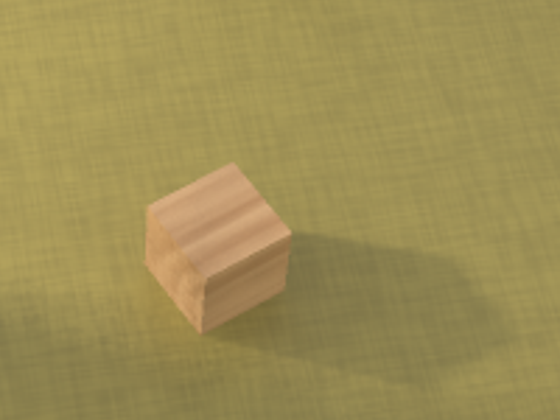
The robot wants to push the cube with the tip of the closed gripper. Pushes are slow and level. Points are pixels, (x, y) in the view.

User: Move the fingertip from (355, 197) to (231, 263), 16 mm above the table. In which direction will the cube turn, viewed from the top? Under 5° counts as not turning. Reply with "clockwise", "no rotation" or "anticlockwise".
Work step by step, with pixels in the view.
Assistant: In the view, it goes mostly left.
The center of mass is at (216, 248).
The push's line passes below the center of mass.
Pushing left, below the center of mass, turns it clockwise.
Answer: clockwise
